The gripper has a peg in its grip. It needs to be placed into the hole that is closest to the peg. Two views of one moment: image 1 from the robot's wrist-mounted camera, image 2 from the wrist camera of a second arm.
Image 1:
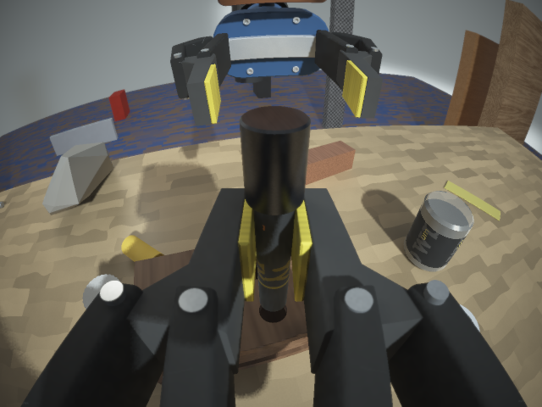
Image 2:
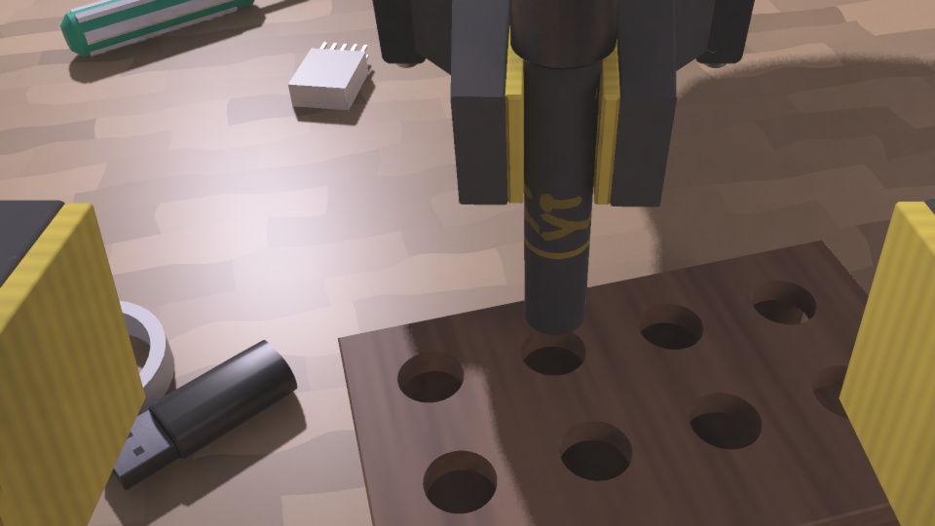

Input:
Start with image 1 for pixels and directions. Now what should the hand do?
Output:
It's lined up and straight, so push it straight in.
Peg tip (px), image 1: [273, 299]
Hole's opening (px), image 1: [273, 310]
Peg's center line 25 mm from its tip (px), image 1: [273, 262]
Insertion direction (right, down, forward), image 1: [0.01, 0.75, 0.66]
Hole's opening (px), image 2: [553, 350]
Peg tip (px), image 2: [554, 313]
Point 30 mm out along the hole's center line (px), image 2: [557, 223]
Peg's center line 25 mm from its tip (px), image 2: [558, 199]
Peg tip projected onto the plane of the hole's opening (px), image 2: [553, 350]
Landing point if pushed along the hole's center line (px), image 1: [272, 310]
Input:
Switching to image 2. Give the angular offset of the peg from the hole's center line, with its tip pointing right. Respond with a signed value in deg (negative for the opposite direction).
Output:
0
